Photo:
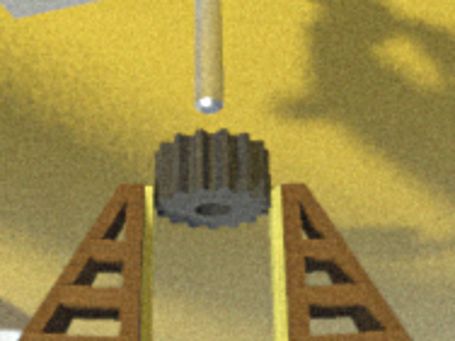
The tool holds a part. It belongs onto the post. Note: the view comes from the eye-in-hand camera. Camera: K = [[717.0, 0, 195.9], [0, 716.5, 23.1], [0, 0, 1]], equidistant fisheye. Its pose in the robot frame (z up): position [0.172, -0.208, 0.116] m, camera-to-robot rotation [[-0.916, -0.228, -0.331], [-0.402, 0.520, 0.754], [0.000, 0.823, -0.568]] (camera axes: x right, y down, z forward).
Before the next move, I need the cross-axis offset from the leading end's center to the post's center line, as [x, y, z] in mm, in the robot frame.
[-1.1, 3.2, 0.0]

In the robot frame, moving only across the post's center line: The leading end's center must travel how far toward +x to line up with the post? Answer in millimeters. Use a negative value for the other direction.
-1

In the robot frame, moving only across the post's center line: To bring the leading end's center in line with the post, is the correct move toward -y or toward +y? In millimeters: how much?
3 mm +y

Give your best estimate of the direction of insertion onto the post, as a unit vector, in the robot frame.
[0.00, 0.00, -1.00]

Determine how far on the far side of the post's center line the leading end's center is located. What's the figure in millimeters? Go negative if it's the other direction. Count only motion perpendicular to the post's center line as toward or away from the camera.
-3

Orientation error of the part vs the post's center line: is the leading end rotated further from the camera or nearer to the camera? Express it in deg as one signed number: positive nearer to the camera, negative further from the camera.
-1
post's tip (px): (209, 109)
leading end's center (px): (212, 154)
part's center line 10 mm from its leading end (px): (212, 207)
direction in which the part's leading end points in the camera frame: [0.00, -0.81, 0.59]
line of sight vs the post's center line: 62 degrees
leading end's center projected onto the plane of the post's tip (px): (211, 101)
